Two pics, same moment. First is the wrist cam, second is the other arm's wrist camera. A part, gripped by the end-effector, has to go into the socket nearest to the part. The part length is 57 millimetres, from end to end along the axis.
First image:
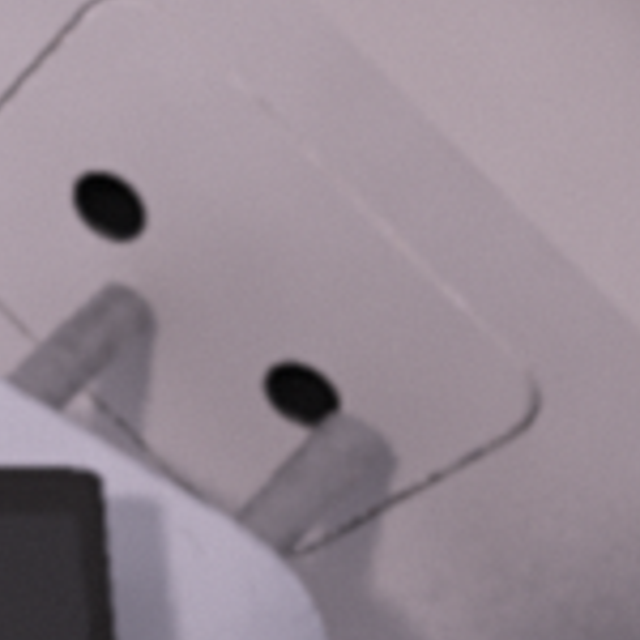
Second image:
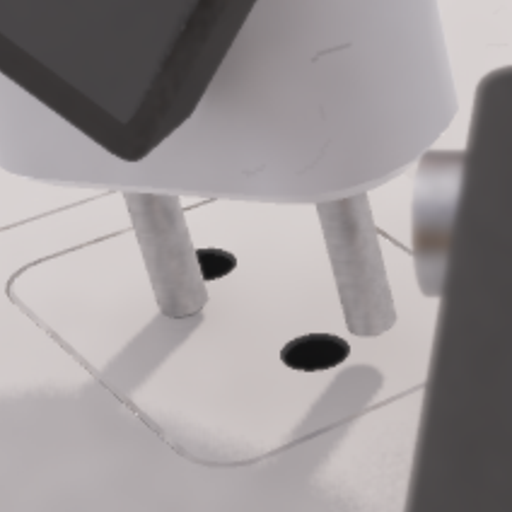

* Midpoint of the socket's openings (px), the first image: (205, 301)
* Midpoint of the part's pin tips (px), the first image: (238, 367)
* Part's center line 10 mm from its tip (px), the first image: (154, 451)
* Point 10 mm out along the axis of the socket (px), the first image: (137, 386)
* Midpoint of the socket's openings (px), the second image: (257, 306)
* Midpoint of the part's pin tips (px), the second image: (277, 317)
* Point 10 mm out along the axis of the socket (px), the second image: (247, 211)
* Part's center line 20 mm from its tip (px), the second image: (222, 118)
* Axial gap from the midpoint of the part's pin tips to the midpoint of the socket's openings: 1.6 mm
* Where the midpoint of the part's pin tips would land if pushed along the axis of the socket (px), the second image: (279, 332)
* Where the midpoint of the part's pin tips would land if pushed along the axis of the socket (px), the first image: (248, 353)
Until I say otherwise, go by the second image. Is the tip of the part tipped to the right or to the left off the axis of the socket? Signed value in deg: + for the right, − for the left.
8
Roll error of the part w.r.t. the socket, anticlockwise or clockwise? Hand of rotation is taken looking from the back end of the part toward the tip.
Anticlockwise
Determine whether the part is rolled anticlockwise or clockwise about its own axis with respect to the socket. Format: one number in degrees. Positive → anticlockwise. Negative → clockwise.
29
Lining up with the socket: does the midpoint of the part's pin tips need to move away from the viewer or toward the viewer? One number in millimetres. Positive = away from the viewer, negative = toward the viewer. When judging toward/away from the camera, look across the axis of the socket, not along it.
4.6
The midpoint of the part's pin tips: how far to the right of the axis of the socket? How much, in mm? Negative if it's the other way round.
1.6
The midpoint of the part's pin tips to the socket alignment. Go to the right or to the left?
Left
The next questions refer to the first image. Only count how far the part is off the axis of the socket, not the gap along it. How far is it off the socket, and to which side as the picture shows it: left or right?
4.6 mm to the right
